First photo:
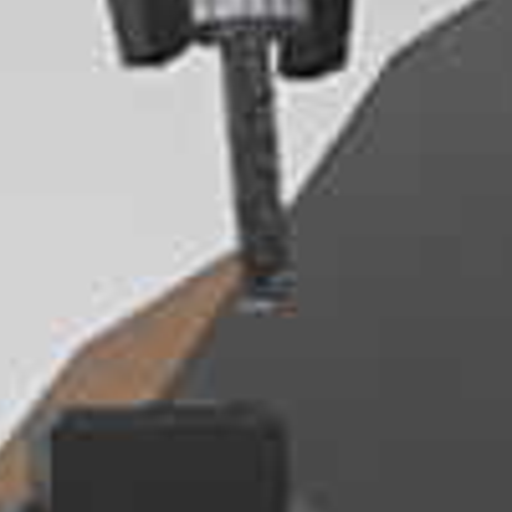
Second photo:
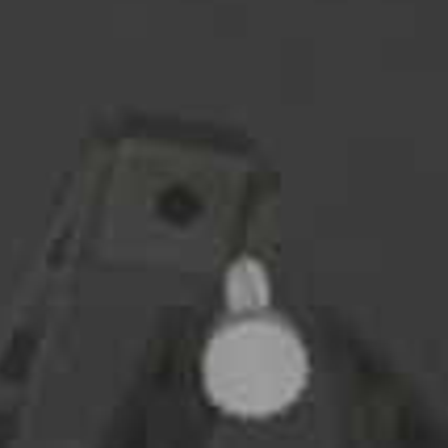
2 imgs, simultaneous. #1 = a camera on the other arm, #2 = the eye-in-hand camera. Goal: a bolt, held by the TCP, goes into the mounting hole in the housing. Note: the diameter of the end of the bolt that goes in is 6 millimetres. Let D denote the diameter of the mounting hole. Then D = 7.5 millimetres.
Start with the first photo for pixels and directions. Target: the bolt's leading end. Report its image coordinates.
[265, 309]
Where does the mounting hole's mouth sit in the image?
[141, 403]
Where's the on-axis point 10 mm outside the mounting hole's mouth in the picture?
[138, 311]
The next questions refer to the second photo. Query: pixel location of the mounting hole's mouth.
[178, 205]
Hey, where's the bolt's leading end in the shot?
[245, 276]
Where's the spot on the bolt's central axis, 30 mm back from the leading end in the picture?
[253, 355]
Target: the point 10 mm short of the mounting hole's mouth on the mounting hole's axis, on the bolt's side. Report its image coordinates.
[179, 224]
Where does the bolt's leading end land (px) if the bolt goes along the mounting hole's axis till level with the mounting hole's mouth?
[241, 255]
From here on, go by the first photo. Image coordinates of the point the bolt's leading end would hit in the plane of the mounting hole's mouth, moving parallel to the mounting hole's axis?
[268, 401]
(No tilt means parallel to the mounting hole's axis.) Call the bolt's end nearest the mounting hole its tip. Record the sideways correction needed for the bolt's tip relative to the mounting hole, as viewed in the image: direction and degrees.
Left, 2°
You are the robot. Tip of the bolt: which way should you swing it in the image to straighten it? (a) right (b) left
b
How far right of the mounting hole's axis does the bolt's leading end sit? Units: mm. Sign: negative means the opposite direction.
13.6
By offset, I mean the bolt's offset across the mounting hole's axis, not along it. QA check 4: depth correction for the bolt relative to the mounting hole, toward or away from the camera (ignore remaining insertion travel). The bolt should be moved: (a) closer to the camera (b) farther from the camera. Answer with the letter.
b
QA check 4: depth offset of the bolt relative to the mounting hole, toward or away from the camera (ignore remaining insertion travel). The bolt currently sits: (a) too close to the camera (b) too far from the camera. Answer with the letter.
a
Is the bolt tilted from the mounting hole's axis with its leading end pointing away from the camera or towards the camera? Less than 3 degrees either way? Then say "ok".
ok
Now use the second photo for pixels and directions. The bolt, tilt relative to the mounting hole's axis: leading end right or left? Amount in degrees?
Right, 2 degrees
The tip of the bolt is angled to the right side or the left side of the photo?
It is angled to the right side.
